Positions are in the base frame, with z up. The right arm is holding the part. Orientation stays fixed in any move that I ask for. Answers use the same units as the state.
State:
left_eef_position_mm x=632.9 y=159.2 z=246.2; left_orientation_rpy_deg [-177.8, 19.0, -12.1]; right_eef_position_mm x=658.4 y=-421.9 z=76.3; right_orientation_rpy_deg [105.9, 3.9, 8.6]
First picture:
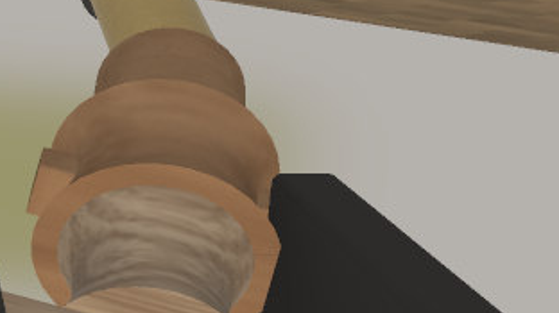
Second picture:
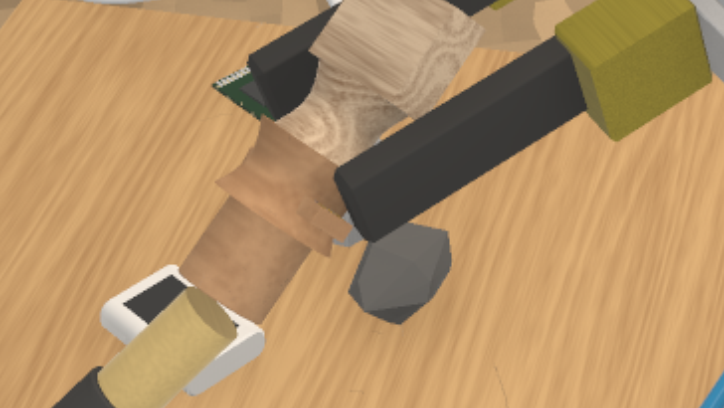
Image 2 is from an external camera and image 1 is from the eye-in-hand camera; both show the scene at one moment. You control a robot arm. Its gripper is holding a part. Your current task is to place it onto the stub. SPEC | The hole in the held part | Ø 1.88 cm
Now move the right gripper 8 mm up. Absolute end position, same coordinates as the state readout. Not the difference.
x=658.4 y=-421.9 z=84.3
